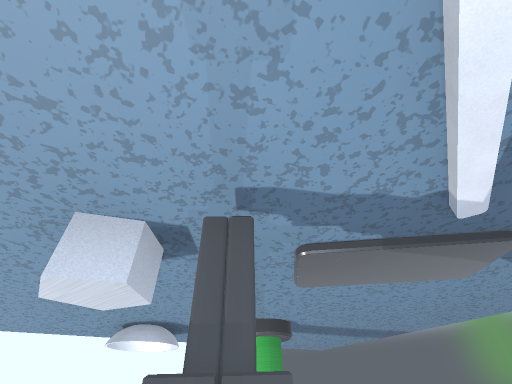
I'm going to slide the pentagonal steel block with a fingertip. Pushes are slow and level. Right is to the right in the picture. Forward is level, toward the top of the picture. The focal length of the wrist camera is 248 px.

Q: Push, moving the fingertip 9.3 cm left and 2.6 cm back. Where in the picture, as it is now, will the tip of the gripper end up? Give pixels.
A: [73, 253]

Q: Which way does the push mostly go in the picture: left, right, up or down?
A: left

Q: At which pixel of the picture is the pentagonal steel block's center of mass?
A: [106, 264]

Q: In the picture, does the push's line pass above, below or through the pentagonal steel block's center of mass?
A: Above it

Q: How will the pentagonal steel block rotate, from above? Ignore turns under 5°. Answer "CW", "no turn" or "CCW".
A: CCW

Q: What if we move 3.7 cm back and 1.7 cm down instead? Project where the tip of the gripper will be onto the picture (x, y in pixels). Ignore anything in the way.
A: [235, 233]

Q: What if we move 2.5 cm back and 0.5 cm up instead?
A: [233, 256]

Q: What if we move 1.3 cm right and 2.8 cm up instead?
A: [257, 279]
